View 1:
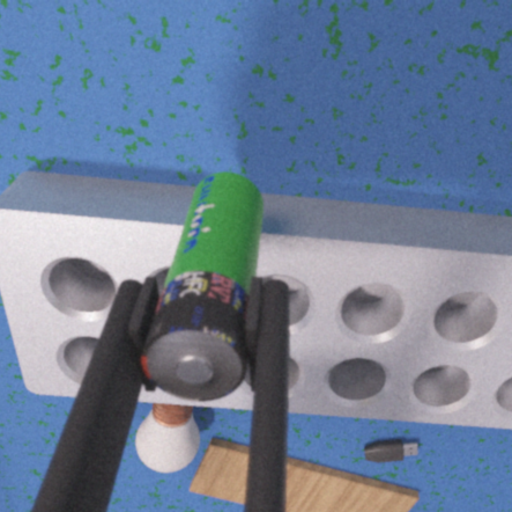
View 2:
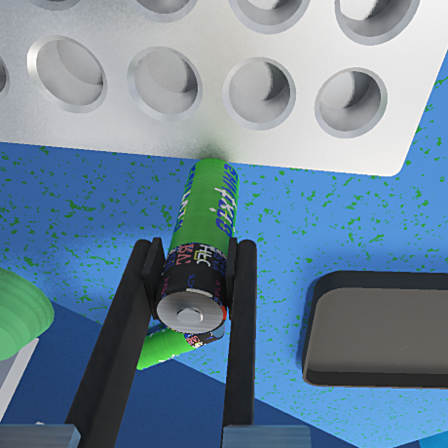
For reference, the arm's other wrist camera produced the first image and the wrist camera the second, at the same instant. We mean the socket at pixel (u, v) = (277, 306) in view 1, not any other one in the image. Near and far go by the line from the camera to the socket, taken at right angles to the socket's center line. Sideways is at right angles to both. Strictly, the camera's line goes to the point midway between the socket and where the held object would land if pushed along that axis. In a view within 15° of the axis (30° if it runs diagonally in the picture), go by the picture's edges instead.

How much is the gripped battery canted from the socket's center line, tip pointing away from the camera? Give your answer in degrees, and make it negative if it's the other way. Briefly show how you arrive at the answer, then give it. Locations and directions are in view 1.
Tip at (228,204)
50 mm back along its center line: (207,306)
If it were straight, that would be at (205,303)
The difference has a component of 2.6 px away from the camera
At about 3.51 px/mm, that's 2.6 / 3.51 = 0.7 mm
Its back end leans asin(0.7 / 50) = 1° that way, so its tip points towards the camera
Final answer: -1

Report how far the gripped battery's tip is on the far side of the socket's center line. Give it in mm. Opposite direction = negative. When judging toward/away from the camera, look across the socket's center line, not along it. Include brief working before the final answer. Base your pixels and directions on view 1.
View 1: tip at (228,204), socket at (277,306)
View 2: tip at (214,180), socket at (165,86)
Let g be the gap along the axis, d the offset away from view 1's camera, and s the offset to the right in view 1
s ≈ -19.4 mm
In view 1 it looks -29.4 mm out along the axis: 0.6 g + 0.8 d + 0.07 s = -29.4
In view 2 it looks 22.9 mm out along the axis: 0.42 g - 0.84 d + 0.35 s = 22.9
Solving: g = 0.2 mm, d = -35.2 mm
Final answer: -35.2

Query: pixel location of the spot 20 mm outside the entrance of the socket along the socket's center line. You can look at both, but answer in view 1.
(275,344)

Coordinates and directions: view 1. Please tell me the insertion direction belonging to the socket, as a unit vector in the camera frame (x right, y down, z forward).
[0.01, -0.60, 0.80]

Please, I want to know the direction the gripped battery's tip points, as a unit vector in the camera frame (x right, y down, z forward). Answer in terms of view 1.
[0.00, -0.62, 0.79]

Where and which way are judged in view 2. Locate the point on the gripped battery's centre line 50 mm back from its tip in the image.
(198,265)

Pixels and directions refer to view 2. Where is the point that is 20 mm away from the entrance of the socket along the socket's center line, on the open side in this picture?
(153,112)

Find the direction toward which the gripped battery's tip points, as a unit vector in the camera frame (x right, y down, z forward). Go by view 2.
[0.01, -0.69, 0.72]

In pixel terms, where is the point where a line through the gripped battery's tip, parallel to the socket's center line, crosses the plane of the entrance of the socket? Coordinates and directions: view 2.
(214,179)

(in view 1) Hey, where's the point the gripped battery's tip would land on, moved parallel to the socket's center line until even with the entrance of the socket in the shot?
(228,203)

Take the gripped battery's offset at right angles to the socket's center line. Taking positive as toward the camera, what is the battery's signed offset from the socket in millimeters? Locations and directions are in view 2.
-30.8 mm
